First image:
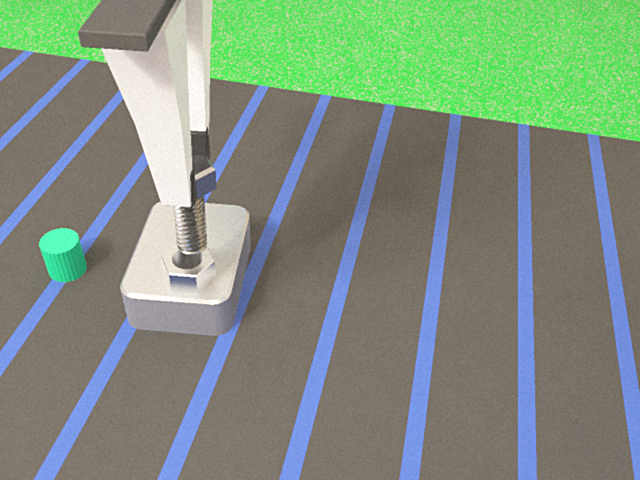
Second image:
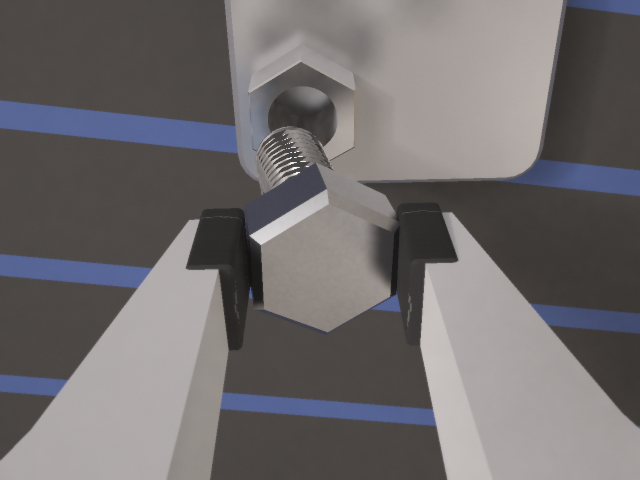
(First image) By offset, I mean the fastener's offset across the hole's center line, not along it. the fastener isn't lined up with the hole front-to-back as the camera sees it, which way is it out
forward, toward the camera

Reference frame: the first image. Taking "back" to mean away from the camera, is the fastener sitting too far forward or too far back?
too far forward

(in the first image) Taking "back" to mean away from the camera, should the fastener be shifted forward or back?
back

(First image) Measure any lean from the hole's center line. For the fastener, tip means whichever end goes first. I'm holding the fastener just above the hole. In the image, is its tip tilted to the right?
No

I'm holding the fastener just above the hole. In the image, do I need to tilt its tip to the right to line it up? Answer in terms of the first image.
Yes

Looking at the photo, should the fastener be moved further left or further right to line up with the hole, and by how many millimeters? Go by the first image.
Further left, 3.2 mm

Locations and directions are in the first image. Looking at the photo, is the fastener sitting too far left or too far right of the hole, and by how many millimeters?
Too far right, 3.2 mm

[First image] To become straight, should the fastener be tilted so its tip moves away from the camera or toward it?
It should be tilted so its tip moves away from the camera.

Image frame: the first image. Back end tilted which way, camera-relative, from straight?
Away from the camera.

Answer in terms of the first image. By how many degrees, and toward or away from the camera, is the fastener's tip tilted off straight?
9 degrees, toward the camera.
